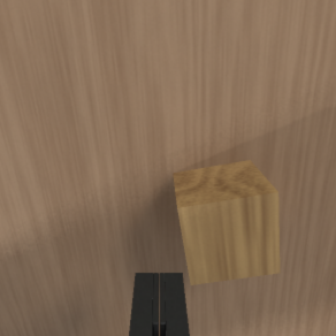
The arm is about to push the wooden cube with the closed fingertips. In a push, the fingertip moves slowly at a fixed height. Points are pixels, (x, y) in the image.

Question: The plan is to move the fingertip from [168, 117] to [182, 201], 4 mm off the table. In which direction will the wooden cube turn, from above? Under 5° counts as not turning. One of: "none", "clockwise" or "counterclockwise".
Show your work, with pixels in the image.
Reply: In the image, it goes mostly down.
The center of mass is at [222, 219]. Projected to the push's height, it's at [216, 204].
The push's line passes left of the center of mass.
Pushing down, left of the center of mass, turns it counterclockwise.
Answer: counterclockwise
